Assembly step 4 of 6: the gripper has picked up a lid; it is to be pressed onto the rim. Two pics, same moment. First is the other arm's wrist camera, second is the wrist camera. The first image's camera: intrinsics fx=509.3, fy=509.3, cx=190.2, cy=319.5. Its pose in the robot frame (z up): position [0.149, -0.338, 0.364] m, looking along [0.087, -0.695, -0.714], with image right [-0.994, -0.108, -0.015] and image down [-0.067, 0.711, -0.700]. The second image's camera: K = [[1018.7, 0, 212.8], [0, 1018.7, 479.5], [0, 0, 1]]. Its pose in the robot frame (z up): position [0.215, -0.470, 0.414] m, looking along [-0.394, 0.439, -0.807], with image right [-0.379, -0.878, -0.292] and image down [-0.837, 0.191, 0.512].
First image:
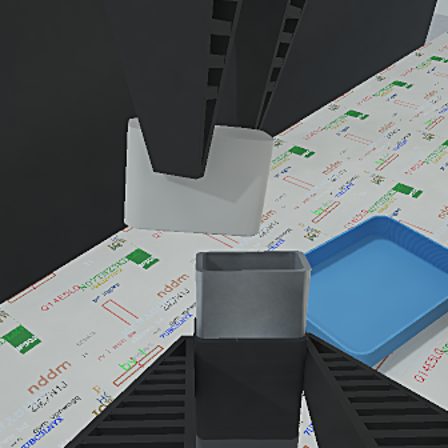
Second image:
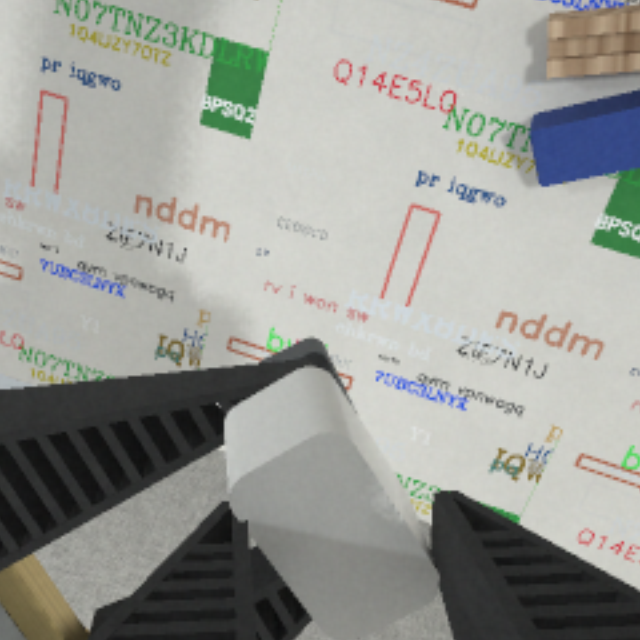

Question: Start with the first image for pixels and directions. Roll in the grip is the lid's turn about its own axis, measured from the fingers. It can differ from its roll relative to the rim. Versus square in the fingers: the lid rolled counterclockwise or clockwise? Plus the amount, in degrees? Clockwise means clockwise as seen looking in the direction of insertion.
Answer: 30° counterclockwise
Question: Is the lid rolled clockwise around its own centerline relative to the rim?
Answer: no
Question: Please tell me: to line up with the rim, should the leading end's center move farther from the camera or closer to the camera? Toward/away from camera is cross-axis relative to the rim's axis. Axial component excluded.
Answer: closer
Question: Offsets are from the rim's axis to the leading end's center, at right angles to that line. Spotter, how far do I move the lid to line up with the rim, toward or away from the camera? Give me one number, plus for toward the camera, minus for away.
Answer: +2.1 mm
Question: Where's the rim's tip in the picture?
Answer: (251, 260)
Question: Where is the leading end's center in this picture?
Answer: (190, 221)
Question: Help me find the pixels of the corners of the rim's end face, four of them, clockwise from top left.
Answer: (196, 251), (302, 250), (312, 270), (195, 272)
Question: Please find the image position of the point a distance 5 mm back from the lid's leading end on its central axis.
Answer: (193, 197)
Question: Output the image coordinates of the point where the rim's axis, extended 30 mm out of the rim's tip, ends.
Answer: (257, 103)
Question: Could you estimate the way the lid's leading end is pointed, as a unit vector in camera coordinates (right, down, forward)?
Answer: [-0.10, 0.88, 0.47]
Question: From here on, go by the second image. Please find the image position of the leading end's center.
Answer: (319, 466)
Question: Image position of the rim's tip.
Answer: (336, 526)
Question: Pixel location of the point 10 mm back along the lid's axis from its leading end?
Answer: (329, 507)
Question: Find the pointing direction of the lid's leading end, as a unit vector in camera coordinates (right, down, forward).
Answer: [-0.03, -0.49, 0.87]
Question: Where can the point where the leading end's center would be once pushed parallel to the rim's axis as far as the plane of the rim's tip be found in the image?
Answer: (315, 444)
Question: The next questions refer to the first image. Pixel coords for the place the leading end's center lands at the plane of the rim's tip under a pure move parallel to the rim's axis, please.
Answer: (191, 257)
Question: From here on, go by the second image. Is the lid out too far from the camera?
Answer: No
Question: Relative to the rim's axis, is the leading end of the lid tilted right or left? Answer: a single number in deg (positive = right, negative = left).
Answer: -2
